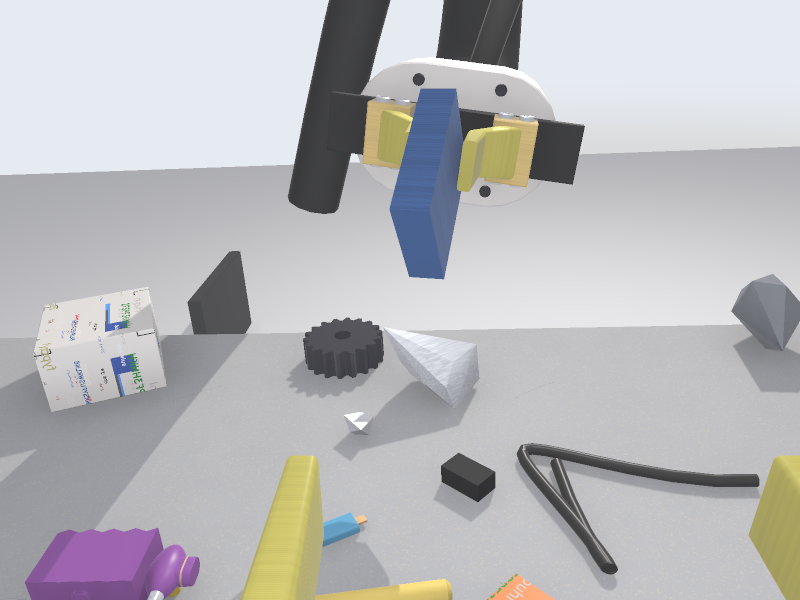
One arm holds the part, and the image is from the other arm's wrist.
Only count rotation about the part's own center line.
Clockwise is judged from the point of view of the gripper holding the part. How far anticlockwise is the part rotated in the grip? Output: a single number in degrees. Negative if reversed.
-10
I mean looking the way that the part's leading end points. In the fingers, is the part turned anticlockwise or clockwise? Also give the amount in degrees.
clockwise, 10°
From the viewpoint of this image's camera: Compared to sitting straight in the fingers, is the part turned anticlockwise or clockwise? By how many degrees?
anticlockwise, 10°
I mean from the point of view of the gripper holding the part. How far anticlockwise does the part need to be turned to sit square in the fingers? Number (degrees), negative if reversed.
10
